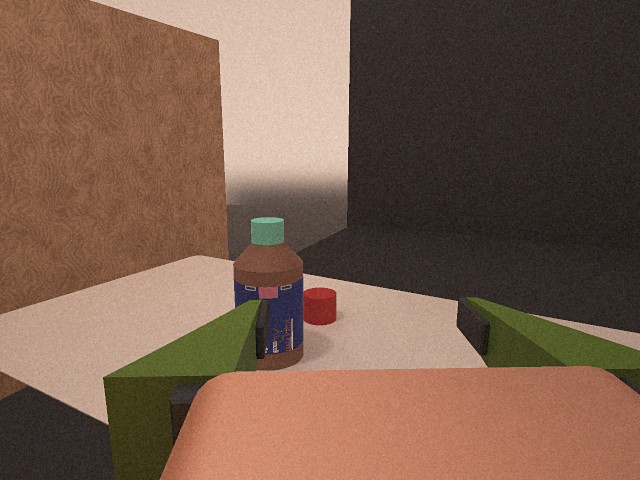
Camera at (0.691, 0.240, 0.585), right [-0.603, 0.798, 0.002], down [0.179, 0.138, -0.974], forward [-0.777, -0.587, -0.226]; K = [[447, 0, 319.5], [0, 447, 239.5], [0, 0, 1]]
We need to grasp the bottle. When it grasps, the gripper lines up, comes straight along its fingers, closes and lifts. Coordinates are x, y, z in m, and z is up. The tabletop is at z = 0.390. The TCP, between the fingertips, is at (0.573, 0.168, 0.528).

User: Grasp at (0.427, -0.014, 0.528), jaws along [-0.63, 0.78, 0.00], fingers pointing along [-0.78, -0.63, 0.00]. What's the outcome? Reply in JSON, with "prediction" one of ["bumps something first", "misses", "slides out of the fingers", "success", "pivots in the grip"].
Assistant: {"prediction": "misses"}
